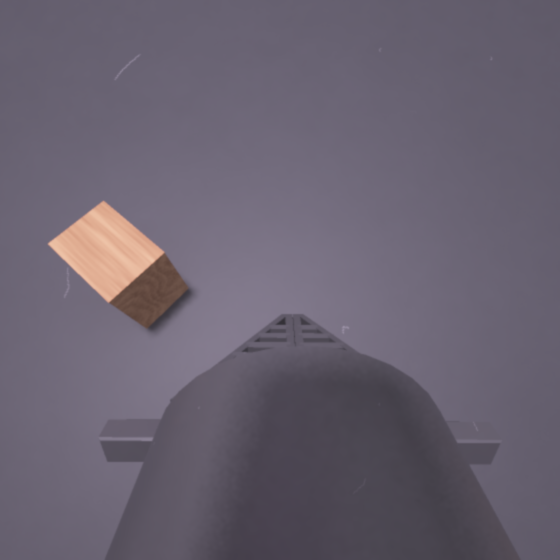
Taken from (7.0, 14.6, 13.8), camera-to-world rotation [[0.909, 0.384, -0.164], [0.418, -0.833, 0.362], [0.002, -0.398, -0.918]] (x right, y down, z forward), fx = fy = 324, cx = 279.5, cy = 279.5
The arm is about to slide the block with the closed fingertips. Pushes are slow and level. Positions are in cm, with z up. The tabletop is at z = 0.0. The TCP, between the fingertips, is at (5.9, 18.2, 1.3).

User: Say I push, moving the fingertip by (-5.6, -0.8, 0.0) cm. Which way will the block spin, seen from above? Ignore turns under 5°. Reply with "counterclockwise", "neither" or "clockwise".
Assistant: neither

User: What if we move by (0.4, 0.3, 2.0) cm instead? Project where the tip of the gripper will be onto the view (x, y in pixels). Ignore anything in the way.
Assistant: (308, 300)
